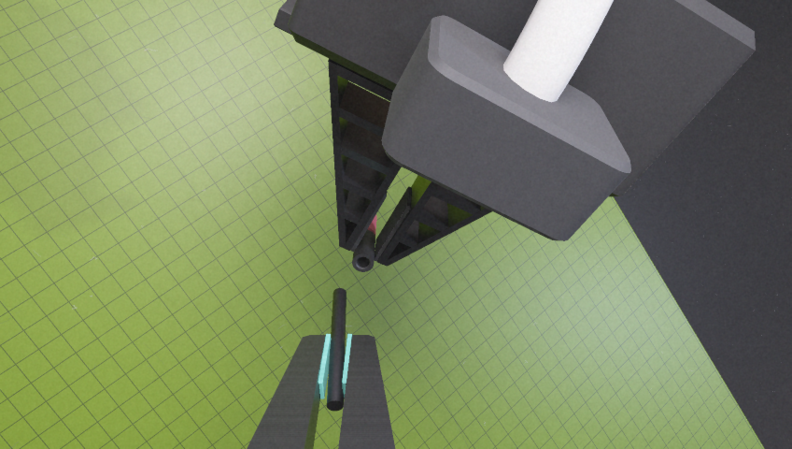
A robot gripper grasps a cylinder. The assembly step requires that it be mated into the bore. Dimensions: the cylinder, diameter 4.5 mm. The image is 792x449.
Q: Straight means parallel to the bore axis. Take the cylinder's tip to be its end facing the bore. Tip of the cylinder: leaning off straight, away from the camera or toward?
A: Toward

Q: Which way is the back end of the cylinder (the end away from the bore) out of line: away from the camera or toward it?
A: Away from the camera

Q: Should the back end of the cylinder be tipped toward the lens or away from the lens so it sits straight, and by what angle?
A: Toward the lens, 5°

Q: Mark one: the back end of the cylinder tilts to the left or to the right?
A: right

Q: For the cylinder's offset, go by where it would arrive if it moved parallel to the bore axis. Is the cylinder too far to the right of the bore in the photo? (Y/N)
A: N

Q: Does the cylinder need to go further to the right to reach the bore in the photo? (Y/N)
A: Y

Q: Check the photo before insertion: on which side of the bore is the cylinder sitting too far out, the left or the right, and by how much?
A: The left, 7 mm

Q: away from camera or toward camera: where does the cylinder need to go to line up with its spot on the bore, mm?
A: away from camera, 6 mm

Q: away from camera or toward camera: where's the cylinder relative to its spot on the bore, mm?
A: toward camera, 6 mm
